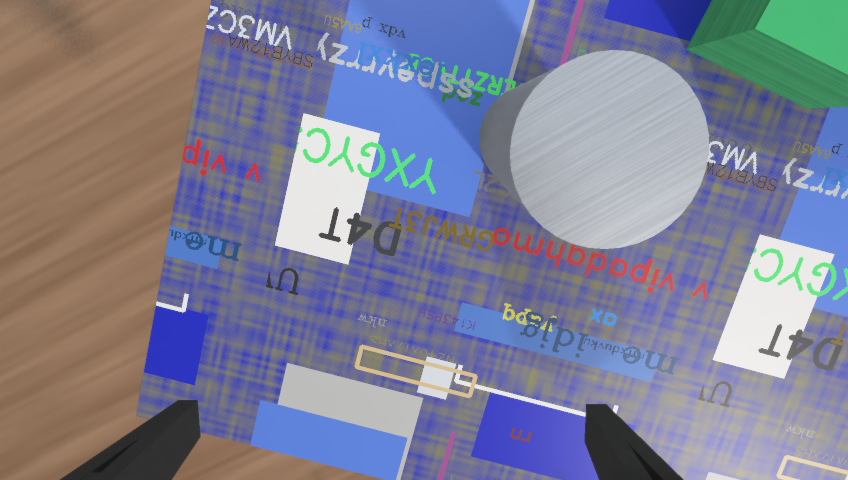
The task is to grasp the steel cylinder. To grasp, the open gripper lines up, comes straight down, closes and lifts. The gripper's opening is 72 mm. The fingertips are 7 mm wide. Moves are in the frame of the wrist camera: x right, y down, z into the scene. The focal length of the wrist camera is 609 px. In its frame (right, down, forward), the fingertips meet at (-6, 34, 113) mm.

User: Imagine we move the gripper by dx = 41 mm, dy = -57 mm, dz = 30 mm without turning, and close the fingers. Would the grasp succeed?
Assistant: Yes

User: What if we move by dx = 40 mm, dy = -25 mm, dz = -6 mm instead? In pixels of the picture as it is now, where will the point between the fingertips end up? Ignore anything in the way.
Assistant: (612, 287)

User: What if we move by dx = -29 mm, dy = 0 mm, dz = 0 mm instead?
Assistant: (236, 420)

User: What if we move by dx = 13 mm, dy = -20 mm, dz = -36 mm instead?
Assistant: (480, 347)

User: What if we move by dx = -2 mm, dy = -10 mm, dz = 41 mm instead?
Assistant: (389, 334)
